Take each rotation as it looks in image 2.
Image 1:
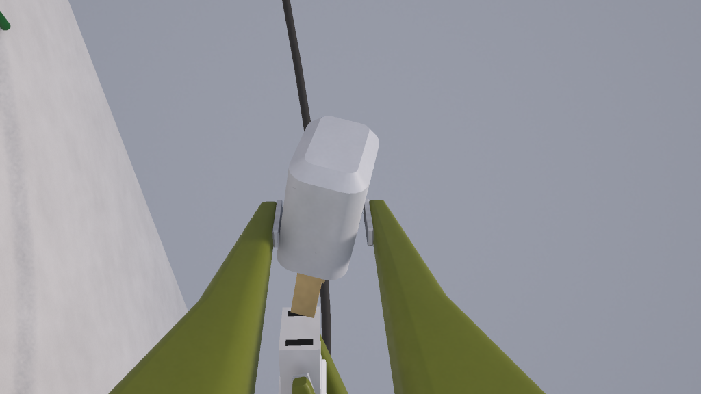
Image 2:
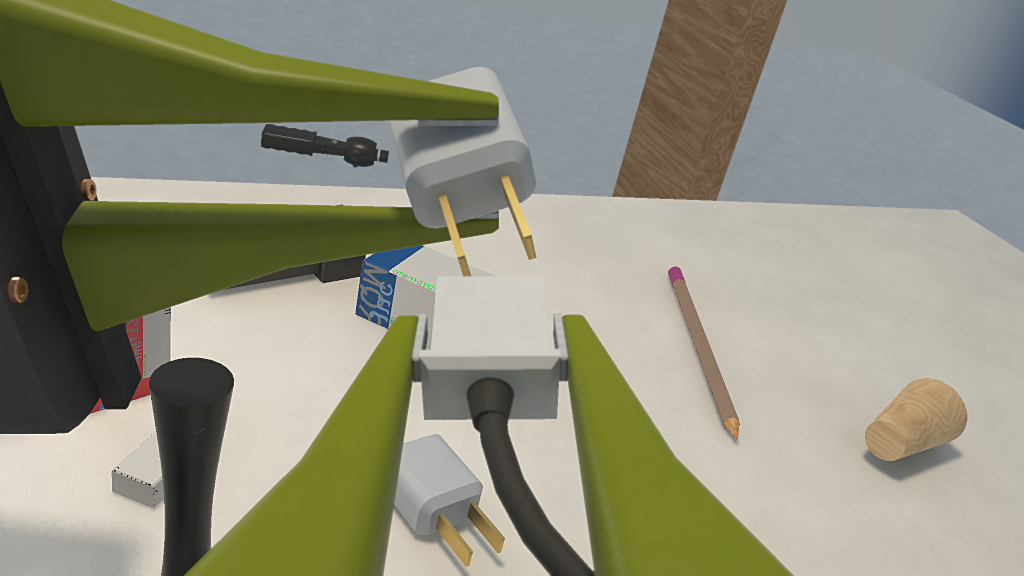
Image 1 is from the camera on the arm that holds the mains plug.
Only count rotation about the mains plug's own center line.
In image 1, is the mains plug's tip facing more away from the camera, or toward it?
away

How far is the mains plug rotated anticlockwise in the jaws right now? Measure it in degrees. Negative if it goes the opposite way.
13

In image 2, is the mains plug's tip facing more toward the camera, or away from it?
toward
